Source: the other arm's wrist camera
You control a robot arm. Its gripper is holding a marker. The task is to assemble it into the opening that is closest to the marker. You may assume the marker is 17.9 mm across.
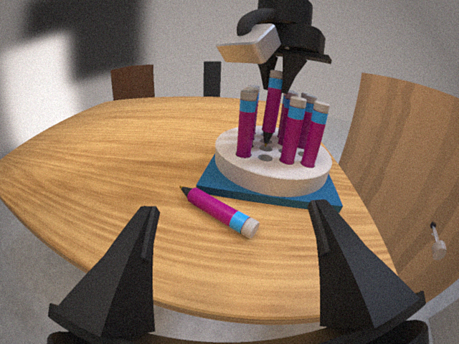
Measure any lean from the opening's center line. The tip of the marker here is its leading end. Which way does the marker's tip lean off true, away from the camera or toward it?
Toward
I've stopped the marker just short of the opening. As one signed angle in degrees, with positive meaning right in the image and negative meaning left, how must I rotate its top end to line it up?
-2°
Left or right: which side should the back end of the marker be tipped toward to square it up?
Left
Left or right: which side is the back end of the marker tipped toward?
Right
